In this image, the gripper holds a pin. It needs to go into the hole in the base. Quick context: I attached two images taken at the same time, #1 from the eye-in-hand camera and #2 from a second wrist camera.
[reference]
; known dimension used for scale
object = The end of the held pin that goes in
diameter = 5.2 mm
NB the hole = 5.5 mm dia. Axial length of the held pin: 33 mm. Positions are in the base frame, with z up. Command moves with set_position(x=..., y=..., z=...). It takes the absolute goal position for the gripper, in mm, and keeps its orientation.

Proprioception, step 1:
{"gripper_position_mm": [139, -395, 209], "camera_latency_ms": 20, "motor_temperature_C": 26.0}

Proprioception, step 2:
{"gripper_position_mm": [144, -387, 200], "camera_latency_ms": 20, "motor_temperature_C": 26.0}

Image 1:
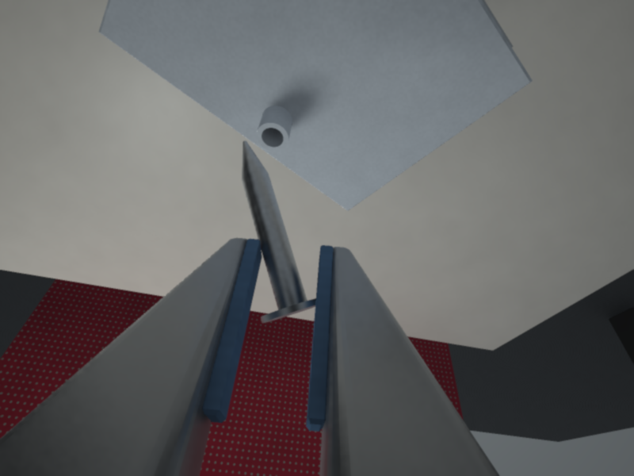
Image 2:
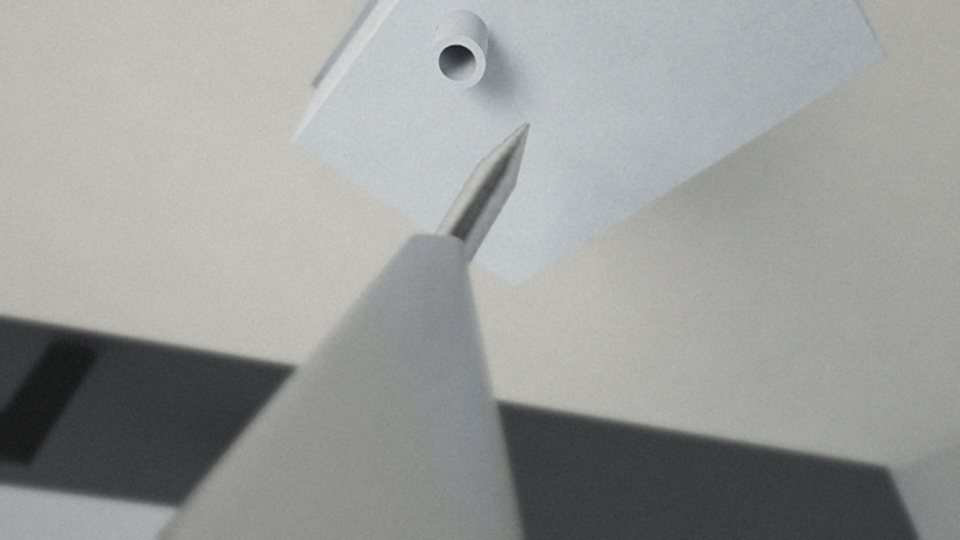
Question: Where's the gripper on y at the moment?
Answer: -387

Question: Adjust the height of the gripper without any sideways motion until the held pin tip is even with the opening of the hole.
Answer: set_position(x=144, y=-387, z=183)

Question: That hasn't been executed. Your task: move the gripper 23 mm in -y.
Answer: set_position(x=144, y=-410, z=200)
